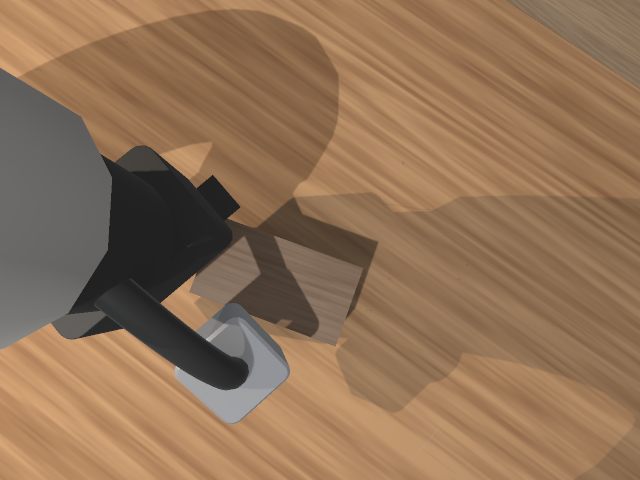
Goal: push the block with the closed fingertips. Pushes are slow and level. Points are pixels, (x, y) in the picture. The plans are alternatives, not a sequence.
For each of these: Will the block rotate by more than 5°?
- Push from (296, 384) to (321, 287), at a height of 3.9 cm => Yes
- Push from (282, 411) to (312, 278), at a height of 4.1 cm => Yes
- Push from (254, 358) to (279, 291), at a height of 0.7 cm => No
